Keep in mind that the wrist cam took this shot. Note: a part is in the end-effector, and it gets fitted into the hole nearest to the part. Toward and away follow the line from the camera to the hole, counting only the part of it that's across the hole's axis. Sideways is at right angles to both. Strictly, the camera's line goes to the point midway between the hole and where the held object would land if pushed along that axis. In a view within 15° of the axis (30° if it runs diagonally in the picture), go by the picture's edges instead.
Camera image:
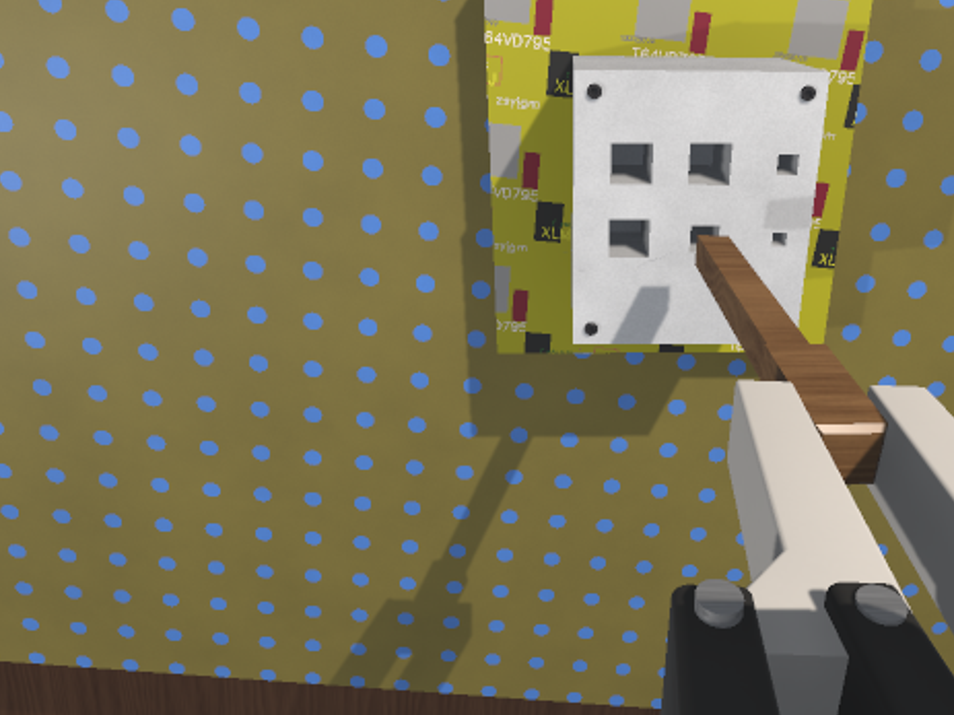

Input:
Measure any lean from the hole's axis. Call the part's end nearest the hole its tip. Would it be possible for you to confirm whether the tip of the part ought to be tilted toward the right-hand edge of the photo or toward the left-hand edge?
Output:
It ought to be tilted toward the right-hand edge.
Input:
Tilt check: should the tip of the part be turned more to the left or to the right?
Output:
right
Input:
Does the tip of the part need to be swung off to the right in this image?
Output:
Yes.
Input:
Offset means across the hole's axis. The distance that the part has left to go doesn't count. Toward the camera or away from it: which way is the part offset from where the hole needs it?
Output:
Toward
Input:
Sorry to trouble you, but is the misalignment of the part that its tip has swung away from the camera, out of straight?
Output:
No
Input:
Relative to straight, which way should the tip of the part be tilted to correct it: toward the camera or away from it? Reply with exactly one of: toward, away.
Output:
away
